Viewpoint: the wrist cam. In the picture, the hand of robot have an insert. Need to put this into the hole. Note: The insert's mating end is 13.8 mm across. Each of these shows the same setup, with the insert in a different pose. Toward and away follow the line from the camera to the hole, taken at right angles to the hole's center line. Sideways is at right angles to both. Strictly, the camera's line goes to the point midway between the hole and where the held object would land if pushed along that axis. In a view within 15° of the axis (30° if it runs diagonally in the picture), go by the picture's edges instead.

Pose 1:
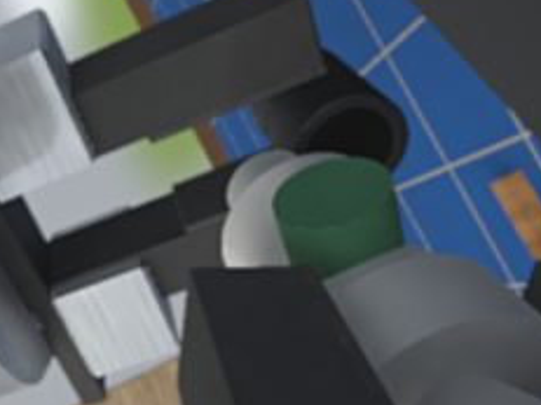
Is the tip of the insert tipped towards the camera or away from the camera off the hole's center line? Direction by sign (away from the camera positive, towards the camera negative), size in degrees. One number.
-4
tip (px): (266, 186)
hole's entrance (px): (351, 150)
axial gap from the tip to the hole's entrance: 1 mm

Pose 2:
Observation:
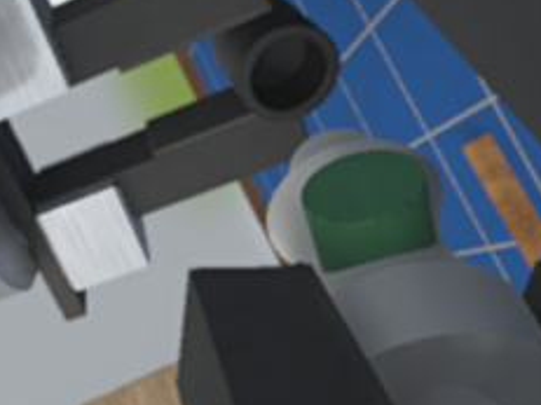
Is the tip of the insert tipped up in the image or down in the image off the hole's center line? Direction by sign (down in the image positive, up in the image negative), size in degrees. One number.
-7
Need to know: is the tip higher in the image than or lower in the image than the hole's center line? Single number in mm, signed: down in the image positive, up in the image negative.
+6
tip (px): (332, 163)
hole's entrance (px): (290, 75)
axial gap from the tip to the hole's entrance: 27 mm

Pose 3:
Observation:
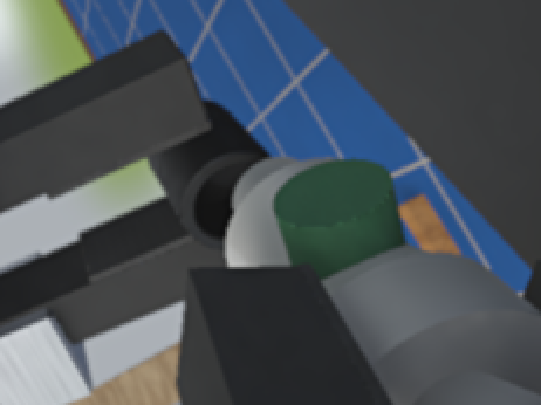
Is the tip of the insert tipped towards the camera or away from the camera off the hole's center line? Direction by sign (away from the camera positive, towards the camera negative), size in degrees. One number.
0
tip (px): (271, 192)
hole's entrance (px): (236, 203)
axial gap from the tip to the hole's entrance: 2 mm

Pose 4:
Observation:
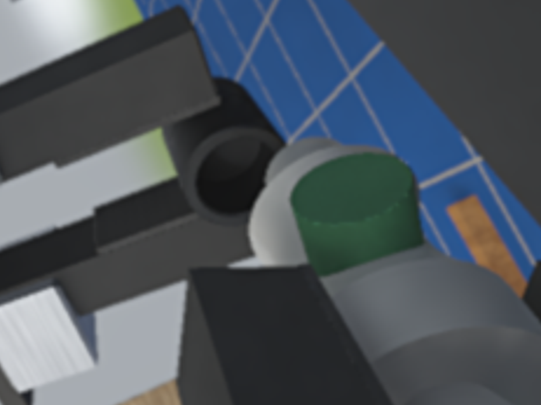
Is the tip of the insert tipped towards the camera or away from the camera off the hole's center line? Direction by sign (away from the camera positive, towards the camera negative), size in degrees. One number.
-4
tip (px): (307, 172)
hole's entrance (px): (239, 178)
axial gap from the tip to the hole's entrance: 3 mm

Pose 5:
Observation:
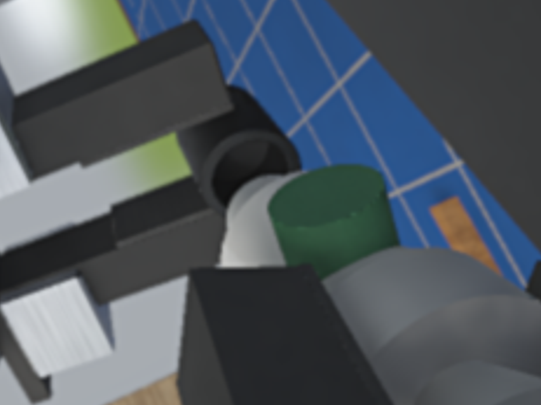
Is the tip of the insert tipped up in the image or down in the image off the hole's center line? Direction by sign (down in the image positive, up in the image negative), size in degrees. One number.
+5
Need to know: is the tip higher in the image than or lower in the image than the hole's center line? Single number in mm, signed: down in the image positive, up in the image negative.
-1
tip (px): (264, 212)
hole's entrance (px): (251, 177)
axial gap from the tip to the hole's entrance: 15 mm

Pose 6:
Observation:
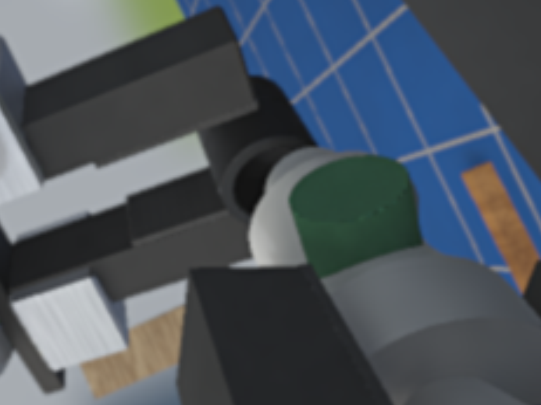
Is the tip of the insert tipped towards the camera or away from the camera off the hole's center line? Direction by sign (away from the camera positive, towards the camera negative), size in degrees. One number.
+3
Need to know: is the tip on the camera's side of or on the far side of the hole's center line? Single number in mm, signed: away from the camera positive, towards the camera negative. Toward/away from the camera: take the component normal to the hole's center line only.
-2
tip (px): (306, 183)
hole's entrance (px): (275, 184)
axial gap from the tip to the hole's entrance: 7 mm

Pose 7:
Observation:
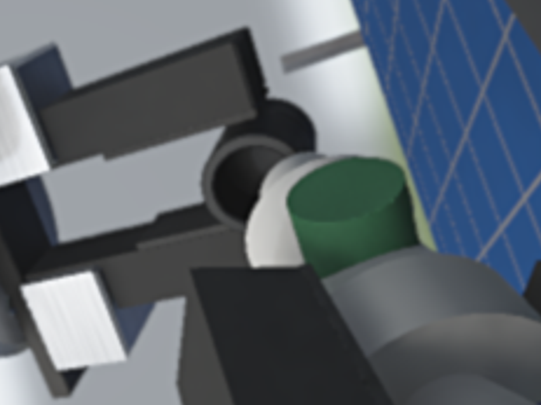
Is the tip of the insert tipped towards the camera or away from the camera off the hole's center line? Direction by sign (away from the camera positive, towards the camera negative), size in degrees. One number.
-4
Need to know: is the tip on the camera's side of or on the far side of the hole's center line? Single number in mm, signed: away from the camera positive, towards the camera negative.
-3
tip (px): (301, 188)
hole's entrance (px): (254, 186)
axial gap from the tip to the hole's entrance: 4 mm

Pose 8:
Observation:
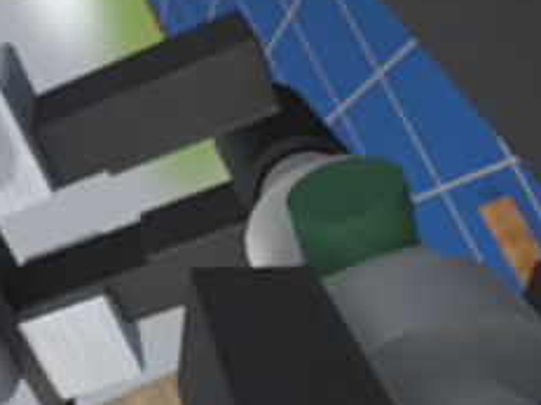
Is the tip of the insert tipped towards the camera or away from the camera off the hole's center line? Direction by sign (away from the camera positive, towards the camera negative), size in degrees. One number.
0
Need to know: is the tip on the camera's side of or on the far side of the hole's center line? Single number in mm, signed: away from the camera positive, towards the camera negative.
0
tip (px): (301, 188)
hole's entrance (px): (301, 188)
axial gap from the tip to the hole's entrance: 0 mm
